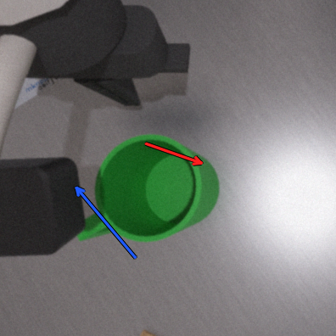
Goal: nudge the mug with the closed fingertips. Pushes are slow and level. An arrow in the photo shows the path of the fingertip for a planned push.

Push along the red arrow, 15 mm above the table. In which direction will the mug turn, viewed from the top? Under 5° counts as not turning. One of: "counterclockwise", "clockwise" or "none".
clockwise

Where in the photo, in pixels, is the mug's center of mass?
[163, 191]

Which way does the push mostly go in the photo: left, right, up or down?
right

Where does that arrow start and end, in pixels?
From [146, 143] to [201, 162]
